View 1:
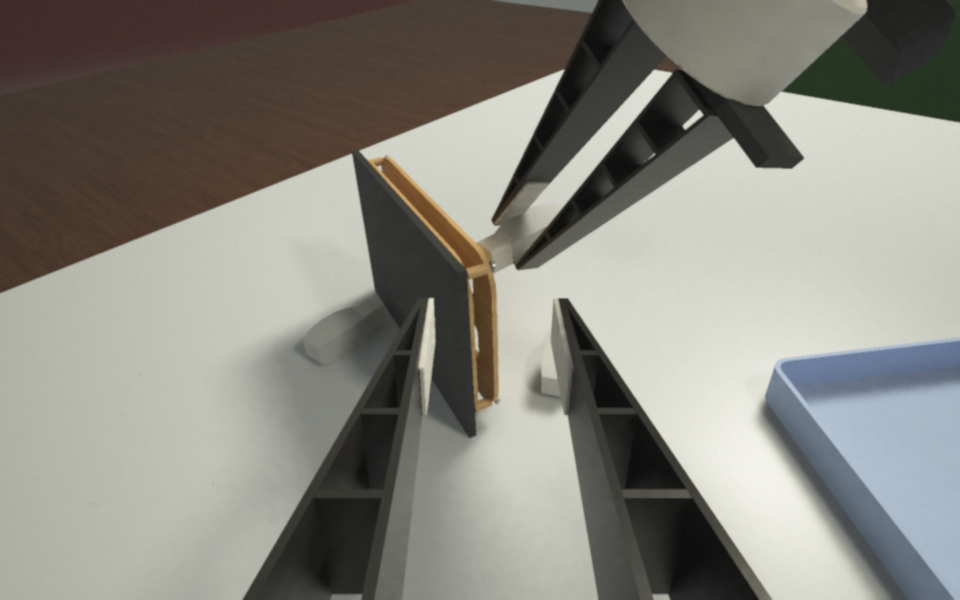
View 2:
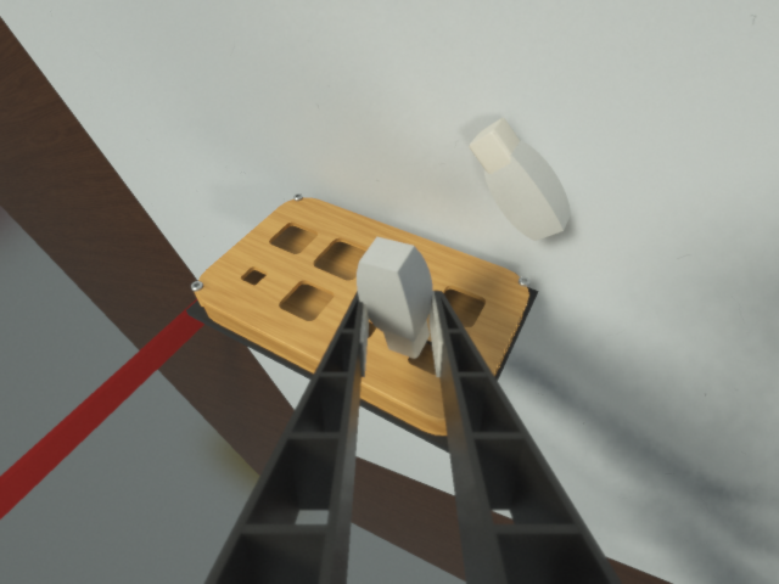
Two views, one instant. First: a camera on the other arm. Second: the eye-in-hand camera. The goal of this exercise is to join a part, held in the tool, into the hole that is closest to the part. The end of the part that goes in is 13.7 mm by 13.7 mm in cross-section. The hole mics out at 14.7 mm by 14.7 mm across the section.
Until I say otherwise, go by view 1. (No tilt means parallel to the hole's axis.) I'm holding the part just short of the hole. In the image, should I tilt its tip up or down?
Up
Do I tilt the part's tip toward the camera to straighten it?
No.
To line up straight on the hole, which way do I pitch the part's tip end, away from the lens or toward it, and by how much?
Away from the lens, 4°
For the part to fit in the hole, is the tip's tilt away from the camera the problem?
No
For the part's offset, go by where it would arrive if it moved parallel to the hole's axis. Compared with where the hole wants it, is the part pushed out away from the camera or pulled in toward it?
Pushed out
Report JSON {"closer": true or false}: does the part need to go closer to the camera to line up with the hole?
{"closer": true}
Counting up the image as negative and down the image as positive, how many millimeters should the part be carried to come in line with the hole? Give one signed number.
+8.3 mm
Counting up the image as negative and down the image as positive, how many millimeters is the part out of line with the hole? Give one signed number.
-8.3 mm
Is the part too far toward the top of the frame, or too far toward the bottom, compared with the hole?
Too far toward the top
